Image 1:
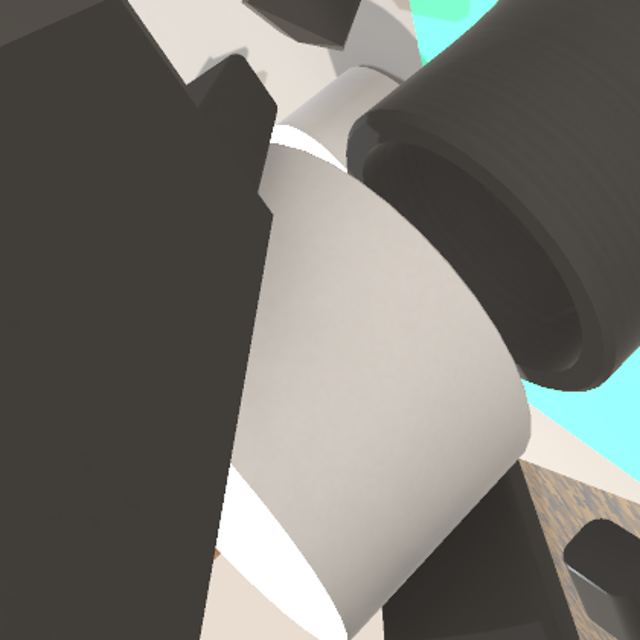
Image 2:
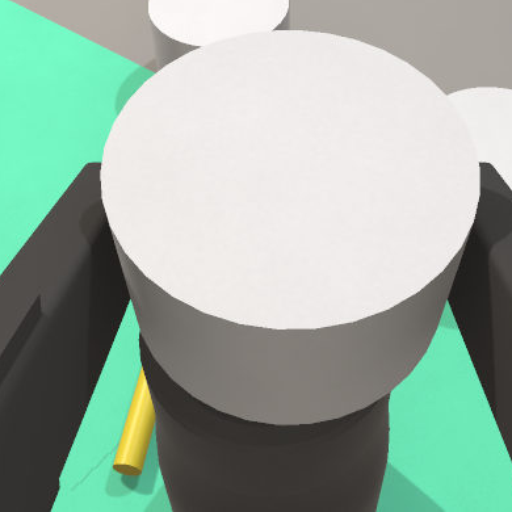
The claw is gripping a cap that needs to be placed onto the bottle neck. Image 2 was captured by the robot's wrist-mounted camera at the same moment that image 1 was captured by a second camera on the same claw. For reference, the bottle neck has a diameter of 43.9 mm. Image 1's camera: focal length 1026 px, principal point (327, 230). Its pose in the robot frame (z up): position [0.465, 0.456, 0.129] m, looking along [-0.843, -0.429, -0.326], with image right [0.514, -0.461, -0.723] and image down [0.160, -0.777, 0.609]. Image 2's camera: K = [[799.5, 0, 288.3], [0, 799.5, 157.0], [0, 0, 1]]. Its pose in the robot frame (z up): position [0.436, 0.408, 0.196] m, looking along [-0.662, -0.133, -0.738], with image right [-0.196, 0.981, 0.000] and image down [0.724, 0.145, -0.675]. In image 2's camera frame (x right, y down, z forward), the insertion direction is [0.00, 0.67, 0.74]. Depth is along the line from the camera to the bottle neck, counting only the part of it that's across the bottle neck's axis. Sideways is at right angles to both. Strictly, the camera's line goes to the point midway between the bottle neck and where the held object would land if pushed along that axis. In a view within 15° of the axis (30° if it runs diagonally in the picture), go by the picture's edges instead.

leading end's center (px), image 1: (370, 309)
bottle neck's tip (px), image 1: (465, 260)
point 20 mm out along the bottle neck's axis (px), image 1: (349, 366)
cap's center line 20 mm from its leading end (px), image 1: (247, 421)
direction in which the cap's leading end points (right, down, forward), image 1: [0.70, -0.60, 0.39]
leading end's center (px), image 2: (288, 273)
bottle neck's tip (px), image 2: (269, 324)
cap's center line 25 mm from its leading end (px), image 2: (290, 176)
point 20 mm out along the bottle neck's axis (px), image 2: (267, 254)
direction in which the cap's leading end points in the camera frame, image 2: [-0.01, 0.63, 0.78]
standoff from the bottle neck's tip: 0.013 m
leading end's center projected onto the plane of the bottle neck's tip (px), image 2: (288, 318)
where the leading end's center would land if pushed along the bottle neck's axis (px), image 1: (447, 240)
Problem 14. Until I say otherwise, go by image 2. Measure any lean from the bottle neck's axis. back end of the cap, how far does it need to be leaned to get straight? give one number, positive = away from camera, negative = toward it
+4°
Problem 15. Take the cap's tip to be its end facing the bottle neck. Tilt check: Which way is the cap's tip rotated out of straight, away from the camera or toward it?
The tip is rotated 4° away from the camera.
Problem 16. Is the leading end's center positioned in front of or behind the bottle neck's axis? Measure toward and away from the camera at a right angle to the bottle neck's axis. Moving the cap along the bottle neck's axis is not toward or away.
behind
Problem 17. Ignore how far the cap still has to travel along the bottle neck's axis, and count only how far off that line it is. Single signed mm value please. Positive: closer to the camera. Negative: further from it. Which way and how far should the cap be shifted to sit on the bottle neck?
1
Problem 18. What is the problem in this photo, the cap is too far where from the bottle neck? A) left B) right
B
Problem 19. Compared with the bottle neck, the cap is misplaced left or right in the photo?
Right
